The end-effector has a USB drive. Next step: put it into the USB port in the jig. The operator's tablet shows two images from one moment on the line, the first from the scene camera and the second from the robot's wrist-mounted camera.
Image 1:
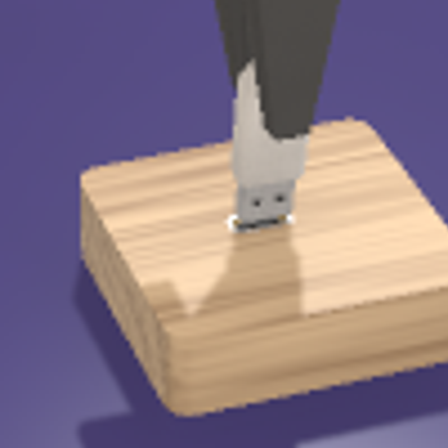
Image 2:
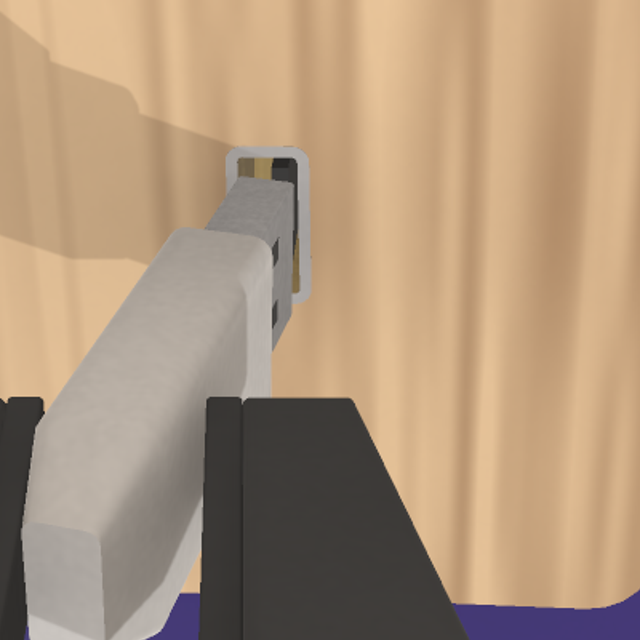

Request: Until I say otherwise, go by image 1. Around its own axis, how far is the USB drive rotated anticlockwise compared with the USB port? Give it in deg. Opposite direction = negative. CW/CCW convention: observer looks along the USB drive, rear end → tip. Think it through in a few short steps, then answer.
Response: Across its tip, its midline runs from (237, 217) to (289, 207)
Matched to the USB port, that would run from (237, 217) to (288, 207)
So it's rolled about 2° clockwise
So: -2
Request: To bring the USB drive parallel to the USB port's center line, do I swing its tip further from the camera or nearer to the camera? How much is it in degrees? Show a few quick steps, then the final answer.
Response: If it were straight, the USB drive would be seen about 56° from end-on
It's seen about 47° from end-on
Its rear end leans 56 - 47 = 9° nearer to the camera, so its tip points further from the camera
So: Nearer, 9 deg
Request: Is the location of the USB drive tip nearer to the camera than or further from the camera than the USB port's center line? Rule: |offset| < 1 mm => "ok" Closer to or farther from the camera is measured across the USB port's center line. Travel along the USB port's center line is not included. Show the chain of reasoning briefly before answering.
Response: Image 1: tip at (263, 212), USB port at (259, 220)
Image 2: tip at (265, 246), USB port at (269, 226)
Let g be the gap along the axis, d the offset away from image 1's camera, and s the offset to the right in image 1
s ≈ 0.7 mm
In image 1 it looks 1.8 mm out along the axis: 0.83 g + 0.56 d = 1.8
In image 2 it looks 0.0 mm across the axis (right is positive): 0.98 d - 0.18 s = 0.0
Solving: g = 2.1 mm, d = 0.1 mm
So: ok
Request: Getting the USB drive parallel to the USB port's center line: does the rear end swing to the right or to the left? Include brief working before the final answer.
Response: Tip at (263, 212)
20 mm back along its center line: (270, 144)
If it were straight, that would be at (265, 134)
The difference has a component of 4.8 px to the right
At about 4.68 px/mm, that's 4.8 / 4.68 = 1.0 mm
Its rear end leans asin(1.0 / 20) = 3° that way, so its tip points to the left
So: Left
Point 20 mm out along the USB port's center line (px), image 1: (262, 143)
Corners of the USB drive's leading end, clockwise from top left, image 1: (234, 210), (285, 200), (292, 214), (240, 223)
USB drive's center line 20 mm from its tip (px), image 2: (189, 377)
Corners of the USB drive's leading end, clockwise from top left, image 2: (238, 174), (294, 181), (292, 316), (238, 308)
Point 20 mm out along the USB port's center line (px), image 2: (243, 359)
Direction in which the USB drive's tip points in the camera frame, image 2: [0.28, -0.45, 0.85]
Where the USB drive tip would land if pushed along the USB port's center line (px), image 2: (268, 234)
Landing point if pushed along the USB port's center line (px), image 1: (262, 220)
